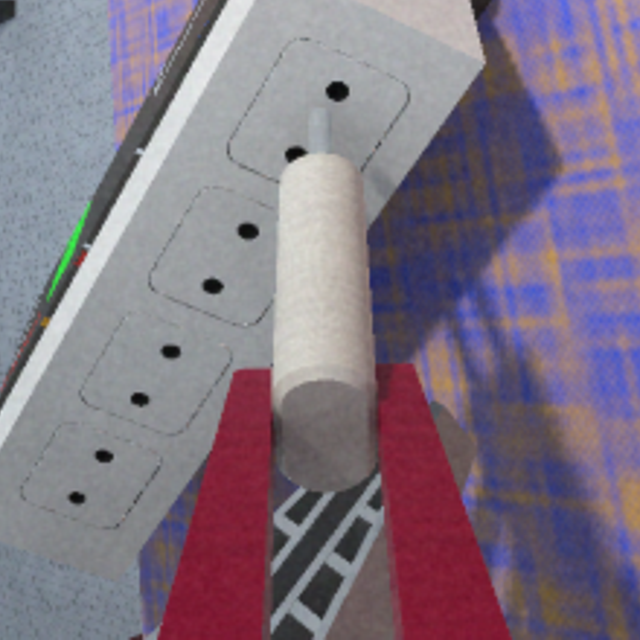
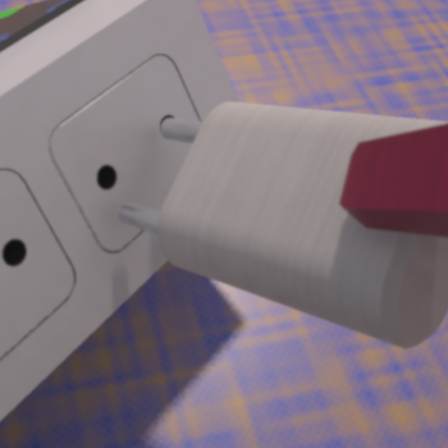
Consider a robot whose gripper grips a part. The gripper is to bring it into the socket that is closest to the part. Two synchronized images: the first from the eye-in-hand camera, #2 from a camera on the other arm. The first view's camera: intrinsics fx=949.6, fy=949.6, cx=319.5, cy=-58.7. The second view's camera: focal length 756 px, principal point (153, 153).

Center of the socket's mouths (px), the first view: (316, 124)
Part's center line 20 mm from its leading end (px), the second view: (215, 185)
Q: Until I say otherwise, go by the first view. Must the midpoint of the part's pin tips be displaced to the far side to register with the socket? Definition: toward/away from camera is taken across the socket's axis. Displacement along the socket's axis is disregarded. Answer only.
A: No
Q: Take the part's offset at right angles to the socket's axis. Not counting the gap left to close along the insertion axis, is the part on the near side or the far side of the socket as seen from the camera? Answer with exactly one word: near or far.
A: far
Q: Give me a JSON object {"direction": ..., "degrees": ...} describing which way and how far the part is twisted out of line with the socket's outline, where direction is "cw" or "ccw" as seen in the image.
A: {"direction": "ccw", "degrees": 29}
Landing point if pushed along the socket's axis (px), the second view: (135, 169)
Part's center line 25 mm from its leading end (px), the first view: (323, 238)
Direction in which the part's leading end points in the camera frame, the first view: [-0.01, -0.50, 0.86]
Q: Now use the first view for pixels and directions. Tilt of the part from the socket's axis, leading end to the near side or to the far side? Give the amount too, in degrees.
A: 6 deg to the near side
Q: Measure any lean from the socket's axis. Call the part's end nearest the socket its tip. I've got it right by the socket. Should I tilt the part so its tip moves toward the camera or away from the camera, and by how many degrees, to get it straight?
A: Tip away from the camera, 6°
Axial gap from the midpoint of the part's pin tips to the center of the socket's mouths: 3.5 mm
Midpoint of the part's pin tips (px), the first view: (321, 147)
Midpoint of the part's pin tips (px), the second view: (146, 170)
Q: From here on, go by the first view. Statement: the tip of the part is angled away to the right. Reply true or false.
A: false
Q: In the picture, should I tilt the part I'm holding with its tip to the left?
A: No
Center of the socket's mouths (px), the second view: (138, 151)
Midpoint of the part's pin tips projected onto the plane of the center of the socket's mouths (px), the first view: (322, 138)
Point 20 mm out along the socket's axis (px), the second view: (207, 152)
